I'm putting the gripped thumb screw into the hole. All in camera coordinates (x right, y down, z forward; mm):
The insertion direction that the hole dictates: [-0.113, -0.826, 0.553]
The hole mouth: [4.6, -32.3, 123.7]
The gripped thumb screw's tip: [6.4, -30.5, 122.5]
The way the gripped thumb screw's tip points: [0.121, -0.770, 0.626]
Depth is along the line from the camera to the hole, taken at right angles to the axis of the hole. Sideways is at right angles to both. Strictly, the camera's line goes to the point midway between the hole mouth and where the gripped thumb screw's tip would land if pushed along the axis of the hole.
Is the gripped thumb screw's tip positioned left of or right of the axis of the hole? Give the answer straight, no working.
right
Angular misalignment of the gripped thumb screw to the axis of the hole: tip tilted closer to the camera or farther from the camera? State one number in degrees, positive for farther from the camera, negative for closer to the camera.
+8
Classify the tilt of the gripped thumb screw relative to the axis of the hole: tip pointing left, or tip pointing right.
right
